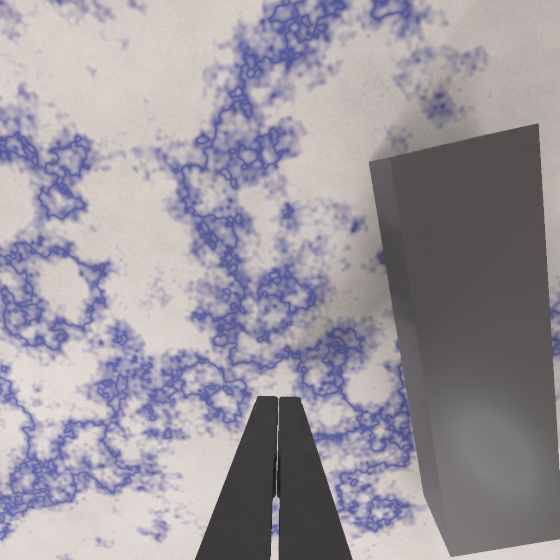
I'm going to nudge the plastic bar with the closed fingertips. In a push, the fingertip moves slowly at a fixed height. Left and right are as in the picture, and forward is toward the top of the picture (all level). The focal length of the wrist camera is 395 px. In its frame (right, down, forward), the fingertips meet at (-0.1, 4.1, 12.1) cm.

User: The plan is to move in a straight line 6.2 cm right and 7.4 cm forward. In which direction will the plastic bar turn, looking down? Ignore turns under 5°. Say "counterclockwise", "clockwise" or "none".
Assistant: clockwise
